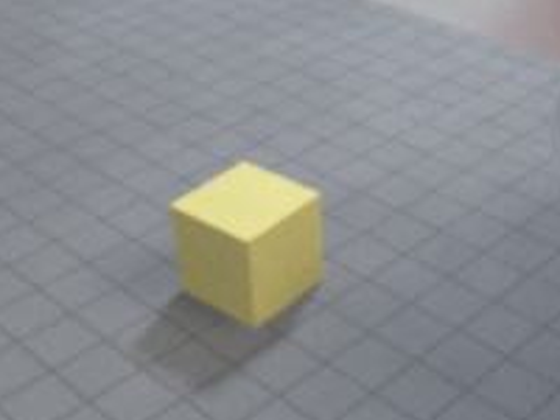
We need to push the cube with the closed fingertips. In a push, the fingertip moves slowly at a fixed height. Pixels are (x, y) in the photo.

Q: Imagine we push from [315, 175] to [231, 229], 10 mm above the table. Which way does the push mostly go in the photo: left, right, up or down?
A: left

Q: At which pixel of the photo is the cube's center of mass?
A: [249, 242]

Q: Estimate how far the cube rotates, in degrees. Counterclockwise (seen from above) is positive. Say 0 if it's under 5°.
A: 40
